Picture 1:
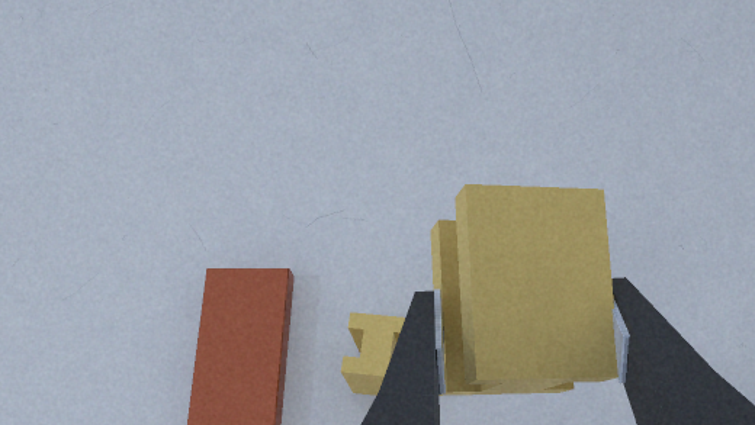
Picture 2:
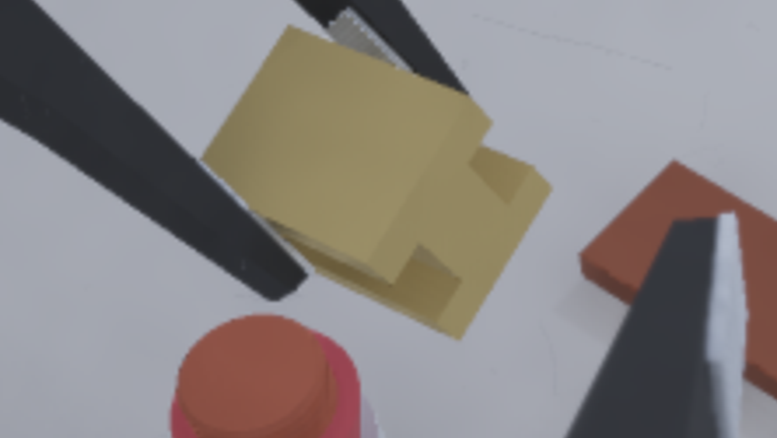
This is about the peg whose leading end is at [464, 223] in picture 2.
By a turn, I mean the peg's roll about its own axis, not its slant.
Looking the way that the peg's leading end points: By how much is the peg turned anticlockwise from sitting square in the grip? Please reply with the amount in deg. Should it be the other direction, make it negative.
-16

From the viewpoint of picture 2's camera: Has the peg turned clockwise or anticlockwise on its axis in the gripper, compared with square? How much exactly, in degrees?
16 degrees anticlockwise
